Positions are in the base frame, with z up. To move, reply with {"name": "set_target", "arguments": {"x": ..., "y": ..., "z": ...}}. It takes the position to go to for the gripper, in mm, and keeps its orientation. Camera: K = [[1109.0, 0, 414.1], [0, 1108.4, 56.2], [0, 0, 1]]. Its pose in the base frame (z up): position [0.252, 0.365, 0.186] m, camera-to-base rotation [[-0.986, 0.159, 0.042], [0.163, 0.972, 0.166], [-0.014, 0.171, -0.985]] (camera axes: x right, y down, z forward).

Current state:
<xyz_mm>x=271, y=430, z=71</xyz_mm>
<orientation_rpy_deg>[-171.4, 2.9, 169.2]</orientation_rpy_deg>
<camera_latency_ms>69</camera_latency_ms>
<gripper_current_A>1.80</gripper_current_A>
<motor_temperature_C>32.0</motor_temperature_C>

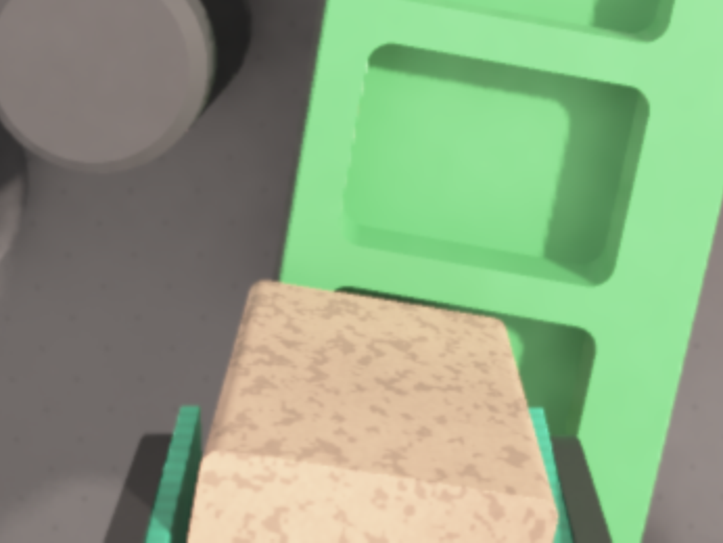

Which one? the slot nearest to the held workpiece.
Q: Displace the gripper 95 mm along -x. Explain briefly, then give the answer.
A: Now at x=271, y=430, z=71
Move by x=-95, y=0, z=0
x: 271 - 95 = 176
y: 430 + 0 = 430
z: 71 + 0 = 71
Answer: {"name": "set_target", "arguments": {"x": 176, "y": 430, "z": 71}}

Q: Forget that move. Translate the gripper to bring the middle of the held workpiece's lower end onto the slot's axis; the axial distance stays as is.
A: {"name": "set_target", "arguments": {"x": 261, "y": 434, "z": 71}}
